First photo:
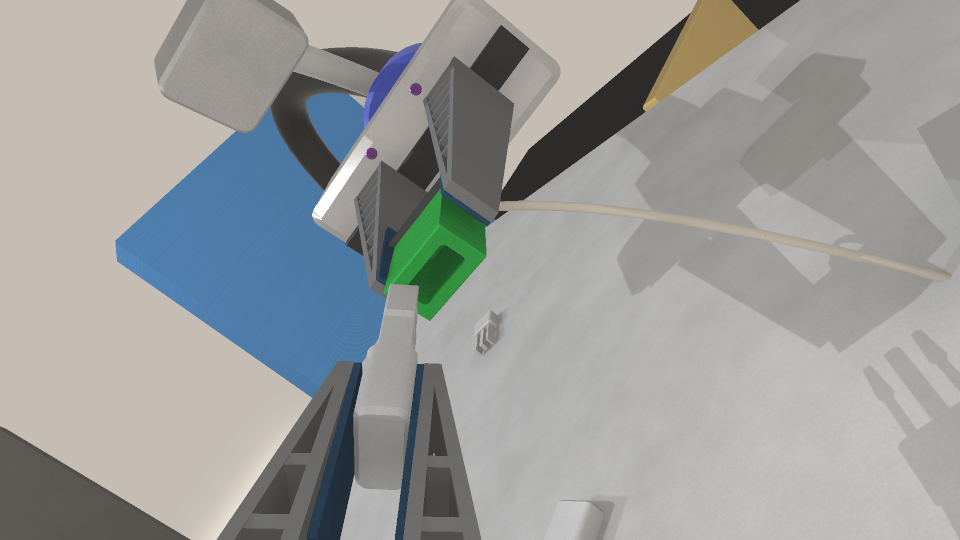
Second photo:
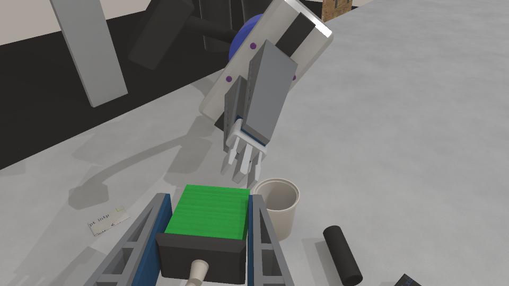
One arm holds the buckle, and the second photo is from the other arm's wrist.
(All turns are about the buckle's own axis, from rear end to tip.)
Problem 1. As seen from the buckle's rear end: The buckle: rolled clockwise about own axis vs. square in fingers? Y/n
Yes
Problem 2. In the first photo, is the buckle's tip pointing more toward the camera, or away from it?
Away
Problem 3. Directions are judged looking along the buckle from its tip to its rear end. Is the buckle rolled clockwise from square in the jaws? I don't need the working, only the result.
No
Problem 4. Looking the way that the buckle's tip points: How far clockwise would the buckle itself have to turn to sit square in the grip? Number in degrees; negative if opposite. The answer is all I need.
-3
